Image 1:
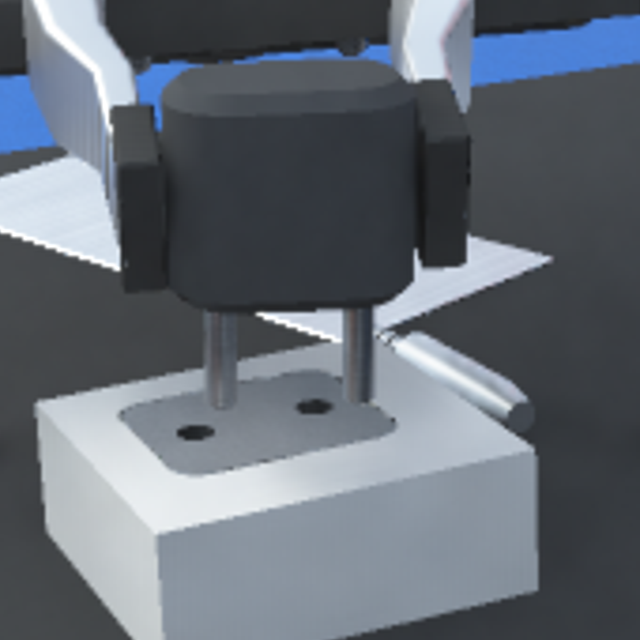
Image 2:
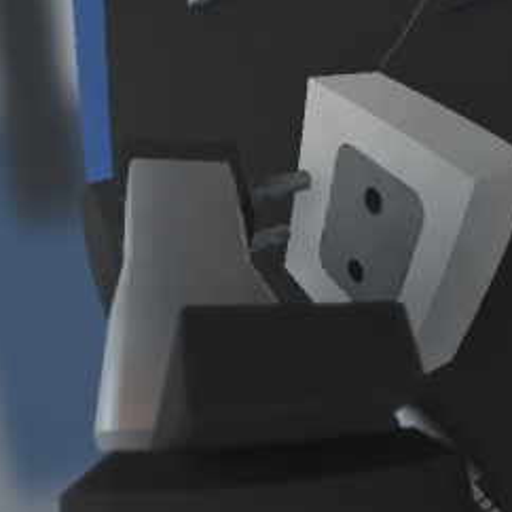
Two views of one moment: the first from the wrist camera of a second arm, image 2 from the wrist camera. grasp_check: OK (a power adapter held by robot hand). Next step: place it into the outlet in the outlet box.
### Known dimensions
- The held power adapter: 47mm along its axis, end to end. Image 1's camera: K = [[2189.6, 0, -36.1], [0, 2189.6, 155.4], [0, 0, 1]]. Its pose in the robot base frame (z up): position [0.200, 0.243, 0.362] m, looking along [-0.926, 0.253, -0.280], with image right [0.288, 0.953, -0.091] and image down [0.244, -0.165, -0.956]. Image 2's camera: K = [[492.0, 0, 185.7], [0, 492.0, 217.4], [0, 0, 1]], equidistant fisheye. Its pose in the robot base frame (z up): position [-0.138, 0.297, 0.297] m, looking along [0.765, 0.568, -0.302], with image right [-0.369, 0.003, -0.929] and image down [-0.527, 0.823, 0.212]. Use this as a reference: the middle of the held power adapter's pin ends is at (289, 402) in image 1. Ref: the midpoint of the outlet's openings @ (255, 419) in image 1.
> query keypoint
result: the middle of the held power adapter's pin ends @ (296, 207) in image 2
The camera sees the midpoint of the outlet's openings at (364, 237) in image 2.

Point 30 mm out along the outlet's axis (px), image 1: (244, 226)
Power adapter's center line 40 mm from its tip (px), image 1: (287, 126)
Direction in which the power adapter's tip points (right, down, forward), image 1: [0.05, 0.96, 0.28]
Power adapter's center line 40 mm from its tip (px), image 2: (126, 252)
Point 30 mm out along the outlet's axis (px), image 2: (242, 273)
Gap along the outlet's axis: 8.5 mm
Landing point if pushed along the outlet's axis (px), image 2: (326, 199)
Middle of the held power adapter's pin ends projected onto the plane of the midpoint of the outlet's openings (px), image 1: (292, 458)
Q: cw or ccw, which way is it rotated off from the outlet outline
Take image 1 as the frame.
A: cw
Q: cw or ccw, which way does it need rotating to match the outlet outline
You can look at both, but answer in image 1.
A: ccw
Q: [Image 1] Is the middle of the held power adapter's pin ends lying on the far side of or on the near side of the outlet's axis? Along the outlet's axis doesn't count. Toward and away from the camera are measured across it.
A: Near side
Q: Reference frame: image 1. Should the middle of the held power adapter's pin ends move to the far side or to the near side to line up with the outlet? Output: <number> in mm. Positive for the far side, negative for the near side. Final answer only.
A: +14.0
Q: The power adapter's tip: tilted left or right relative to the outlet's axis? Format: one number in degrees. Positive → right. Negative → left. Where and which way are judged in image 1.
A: -2
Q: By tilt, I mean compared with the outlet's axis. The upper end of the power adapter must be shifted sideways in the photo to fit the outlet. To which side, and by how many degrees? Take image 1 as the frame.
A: Left, 2°
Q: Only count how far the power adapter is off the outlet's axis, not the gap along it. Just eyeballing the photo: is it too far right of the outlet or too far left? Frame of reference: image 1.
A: It's too far right.
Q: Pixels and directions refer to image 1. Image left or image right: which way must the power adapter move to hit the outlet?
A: Image left
